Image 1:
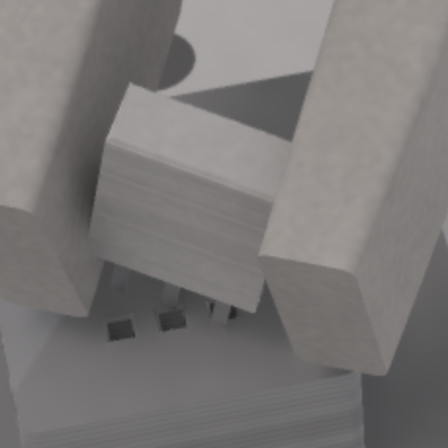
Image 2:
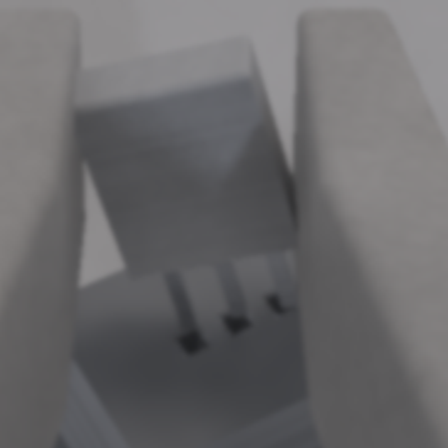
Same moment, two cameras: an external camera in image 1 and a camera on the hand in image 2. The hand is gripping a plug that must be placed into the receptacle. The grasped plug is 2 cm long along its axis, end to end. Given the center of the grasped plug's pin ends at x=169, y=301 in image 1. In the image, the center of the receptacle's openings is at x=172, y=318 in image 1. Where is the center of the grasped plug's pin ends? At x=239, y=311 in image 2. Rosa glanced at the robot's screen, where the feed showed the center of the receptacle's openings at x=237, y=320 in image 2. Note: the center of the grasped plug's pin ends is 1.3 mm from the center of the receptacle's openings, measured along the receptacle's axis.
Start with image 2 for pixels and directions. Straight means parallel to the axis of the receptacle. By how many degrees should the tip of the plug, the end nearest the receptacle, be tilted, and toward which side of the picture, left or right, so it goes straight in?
16° to the left
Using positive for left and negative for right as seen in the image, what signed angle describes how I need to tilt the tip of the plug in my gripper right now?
16°
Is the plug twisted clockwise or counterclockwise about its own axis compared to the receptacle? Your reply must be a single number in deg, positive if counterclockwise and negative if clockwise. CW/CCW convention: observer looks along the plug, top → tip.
-29
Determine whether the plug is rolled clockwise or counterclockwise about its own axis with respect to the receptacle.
clockwise
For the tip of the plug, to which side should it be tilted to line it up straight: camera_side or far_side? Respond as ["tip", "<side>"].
["tip", "far_side"]
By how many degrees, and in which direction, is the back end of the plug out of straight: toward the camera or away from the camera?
10°, away from the camera
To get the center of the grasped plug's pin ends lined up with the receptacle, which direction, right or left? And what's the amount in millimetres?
0.1 mm left
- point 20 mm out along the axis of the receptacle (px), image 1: x=145, y=95
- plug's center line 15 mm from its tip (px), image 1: x=197, y=187
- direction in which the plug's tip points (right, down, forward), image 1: [-0.13, 0.41, 0.90]
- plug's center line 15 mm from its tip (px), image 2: x=180, y=139
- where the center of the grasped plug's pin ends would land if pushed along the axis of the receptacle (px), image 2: x=239, y=323
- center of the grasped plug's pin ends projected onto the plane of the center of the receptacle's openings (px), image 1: x=171, y=315
